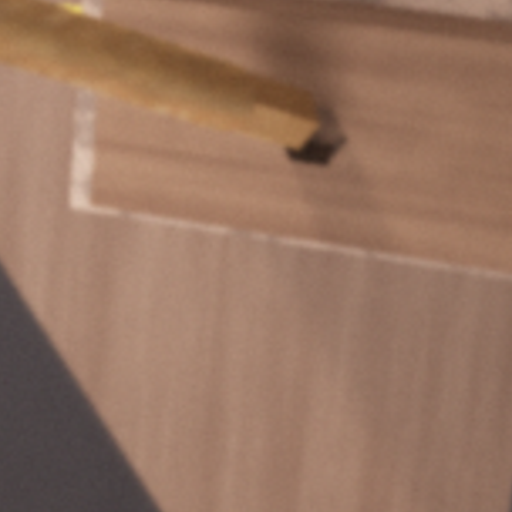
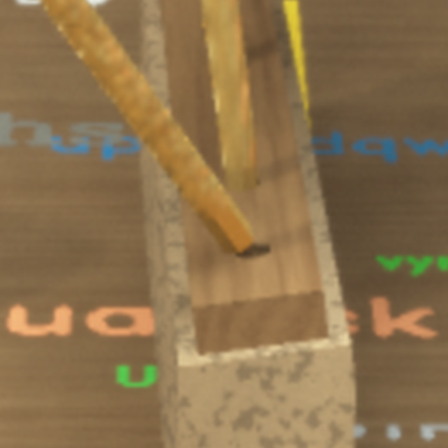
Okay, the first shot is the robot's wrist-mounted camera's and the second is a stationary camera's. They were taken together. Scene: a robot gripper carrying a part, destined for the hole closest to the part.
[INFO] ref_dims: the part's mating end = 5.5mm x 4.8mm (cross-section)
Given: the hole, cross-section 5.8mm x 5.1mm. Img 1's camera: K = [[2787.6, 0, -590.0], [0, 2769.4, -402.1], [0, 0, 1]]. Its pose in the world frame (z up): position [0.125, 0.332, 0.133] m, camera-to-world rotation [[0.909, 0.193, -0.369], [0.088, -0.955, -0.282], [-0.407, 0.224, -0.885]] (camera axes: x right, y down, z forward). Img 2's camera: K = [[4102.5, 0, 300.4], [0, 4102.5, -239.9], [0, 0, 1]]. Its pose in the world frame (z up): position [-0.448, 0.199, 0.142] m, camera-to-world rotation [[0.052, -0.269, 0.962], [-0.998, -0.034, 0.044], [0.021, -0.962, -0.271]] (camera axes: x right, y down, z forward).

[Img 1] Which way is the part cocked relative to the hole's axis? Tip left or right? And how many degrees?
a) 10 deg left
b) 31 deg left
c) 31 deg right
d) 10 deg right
c

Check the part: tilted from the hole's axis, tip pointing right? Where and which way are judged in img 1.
yes

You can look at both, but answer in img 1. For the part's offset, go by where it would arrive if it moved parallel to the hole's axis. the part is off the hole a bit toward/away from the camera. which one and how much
toward, 1.4 mm

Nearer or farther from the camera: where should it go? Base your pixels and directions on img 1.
farther

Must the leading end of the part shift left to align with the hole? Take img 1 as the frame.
no

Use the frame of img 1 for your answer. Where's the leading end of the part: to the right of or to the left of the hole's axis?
left

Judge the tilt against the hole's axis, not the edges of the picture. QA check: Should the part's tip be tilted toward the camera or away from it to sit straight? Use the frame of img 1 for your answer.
The tip should be tilted 13° toward the camera.

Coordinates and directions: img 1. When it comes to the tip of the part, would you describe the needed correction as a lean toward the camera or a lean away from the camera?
Toward
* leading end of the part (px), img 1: [292, 117]
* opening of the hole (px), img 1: [310, 134]
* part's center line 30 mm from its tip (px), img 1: [80, 49]
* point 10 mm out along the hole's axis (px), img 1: [296, 168]
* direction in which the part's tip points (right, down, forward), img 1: [0.73, 0.29, 0.62]
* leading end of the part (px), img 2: [238, 240]
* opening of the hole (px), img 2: [253, 250]
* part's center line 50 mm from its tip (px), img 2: [93, 41]
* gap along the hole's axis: 2.5 mm
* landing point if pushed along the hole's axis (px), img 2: [240, 256]
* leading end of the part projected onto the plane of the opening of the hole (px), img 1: [295, 109]

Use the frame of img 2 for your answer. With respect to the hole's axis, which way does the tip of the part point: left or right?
right

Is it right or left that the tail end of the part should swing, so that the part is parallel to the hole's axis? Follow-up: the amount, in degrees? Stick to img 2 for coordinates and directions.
right, 19 deg
